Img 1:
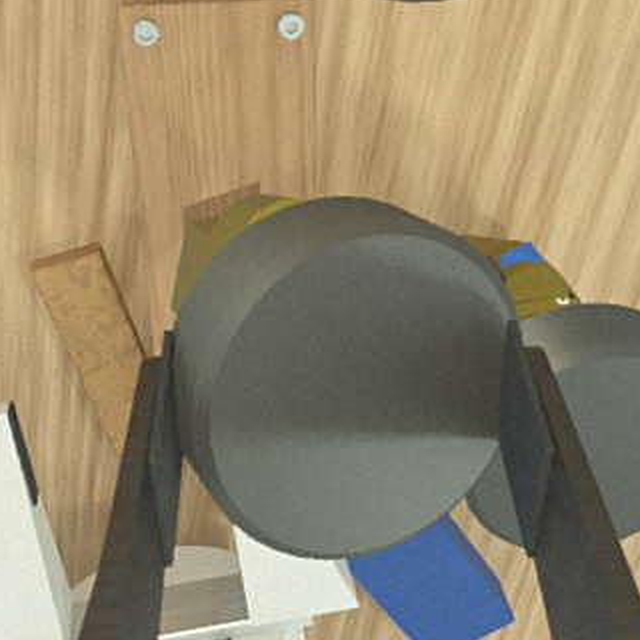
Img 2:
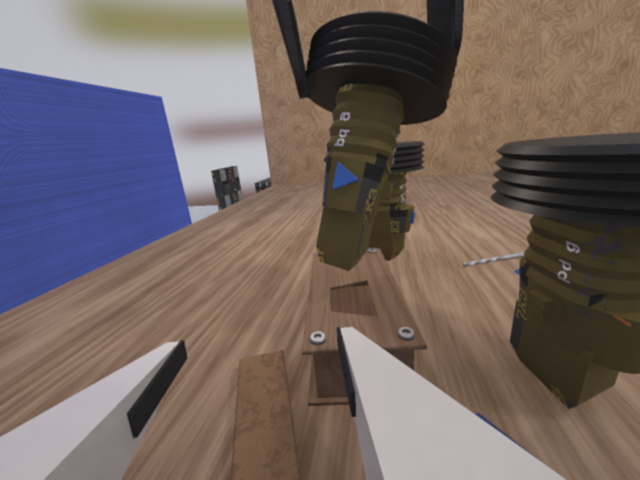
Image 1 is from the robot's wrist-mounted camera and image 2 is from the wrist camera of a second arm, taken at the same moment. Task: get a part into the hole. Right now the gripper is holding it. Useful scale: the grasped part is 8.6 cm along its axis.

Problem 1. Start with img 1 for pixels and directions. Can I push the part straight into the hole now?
Not yet. Swing the part's tail end 16° left and 12° away from the camera, pivoting on its tip. Roll it 17° counterclockwise, as seen from its tail end. Move the part 4.1 mm right and 3.6 mm away from the camera. Then push it straight in.
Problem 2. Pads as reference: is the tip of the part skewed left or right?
Left
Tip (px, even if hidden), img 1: (208, 262)
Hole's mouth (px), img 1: (223, 242)
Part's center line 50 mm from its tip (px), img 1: (288, 330)
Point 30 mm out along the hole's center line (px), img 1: (232, 306)
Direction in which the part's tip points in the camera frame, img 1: [-0.37, -0.33, 0.87]
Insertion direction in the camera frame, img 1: [-0.12, -0.55, 0.83]
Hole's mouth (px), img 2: (351, 297)
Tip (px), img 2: (339, 263)
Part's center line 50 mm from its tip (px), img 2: (362, 147)
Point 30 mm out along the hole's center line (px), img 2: (347, 233)
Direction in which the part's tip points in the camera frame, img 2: [-0.19, 0.97, 0.13]
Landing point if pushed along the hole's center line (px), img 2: (341, 294)
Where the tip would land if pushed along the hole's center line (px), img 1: (204, 231)
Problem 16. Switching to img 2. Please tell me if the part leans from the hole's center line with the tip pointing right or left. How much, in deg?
Left, 15°
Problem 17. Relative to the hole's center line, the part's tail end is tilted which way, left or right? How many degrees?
Right, 15°
